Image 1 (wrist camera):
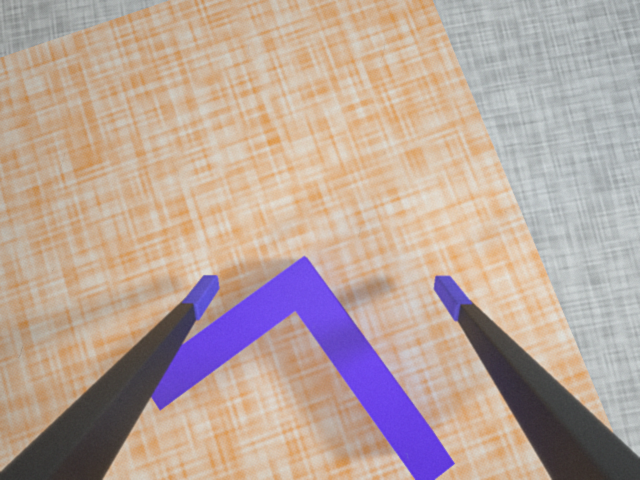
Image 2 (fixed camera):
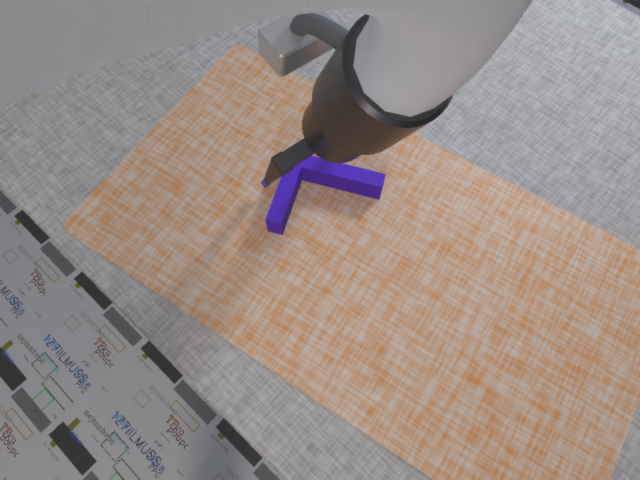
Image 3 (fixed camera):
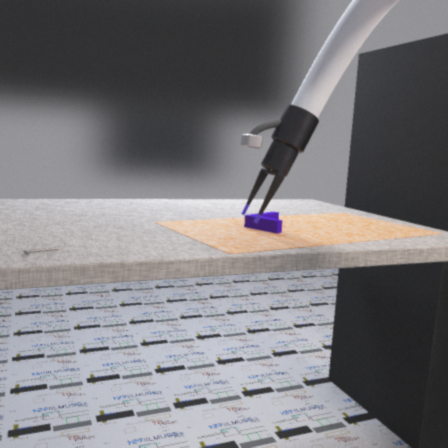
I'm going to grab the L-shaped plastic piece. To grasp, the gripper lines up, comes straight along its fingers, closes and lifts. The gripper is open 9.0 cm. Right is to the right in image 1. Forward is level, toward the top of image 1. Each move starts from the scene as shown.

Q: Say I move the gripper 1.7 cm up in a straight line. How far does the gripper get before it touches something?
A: All the way

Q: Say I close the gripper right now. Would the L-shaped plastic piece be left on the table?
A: Yes

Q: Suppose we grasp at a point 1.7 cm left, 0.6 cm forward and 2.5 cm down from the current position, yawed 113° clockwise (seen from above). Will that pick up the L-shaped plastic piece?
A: No.
